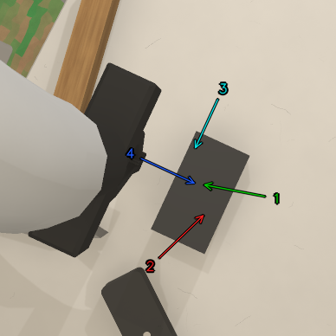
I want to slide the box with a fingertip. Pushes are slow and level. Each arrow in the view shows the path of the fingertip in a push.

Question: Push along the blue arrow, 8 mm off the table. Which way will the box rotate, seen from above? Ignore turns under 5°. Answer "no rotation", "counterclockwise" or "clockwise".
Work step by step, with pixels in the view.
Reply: The push goes from (140, 158) to (194, 183).
In the view, it goes mostly right.
The center of mass is at (201, 190).
The push's line passes through the center of mass.
Pushing right, through the center of mass, slides it with almost no turn.
Answer: no rotation
